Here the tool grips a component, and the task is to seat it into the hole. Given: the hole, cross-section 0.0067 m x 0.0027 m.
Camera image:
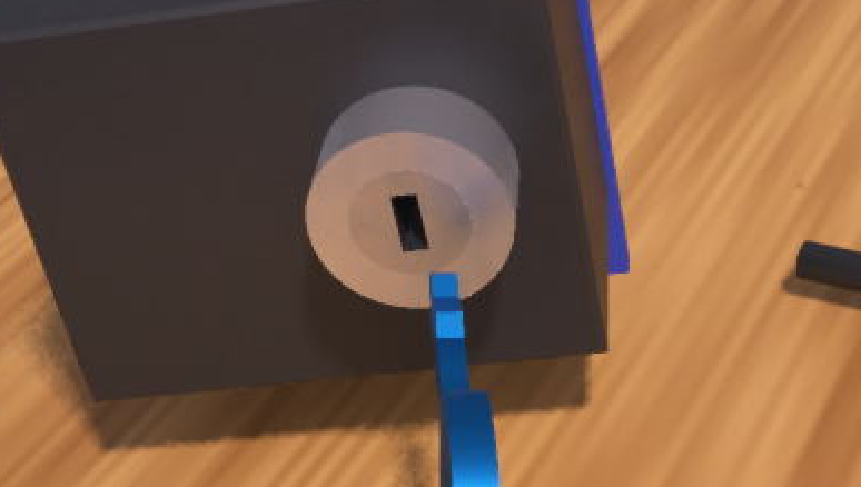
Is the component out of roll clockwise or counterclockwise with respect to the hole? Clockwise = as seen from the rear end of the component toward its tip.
clockwise
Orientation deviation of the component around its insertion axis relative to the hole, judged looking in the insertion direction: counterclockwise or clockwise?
clockwise
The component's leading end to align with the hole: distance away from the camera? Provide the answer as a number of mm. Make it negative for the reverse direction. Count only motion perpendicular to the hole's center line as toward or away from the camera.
-2.3
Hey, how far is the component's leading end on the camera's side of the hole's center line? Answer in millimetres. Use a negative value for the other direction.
-2.3
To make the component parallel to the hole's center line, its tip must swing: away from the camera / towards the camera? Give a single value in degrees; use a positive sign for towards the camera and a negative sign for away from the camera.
2
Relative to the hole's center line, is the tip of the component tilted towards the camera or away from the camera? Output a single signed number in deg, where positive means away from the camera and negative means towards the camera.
2
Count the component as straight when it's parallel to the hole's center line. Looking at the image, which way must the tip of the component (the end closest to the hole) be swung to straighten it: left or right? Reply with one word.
right
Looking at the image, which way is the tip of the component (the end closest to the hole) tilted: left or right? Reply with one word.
left
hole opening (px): (409, 223)
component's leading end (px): (442, 280)
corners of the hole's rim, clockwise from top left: (389, 196), (416, 193), (429, 249), (403, 251)
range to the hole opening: 16.4 cm
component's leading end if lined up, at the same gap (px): (403, 254)
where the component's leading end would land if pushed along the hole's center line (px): (446, 248)
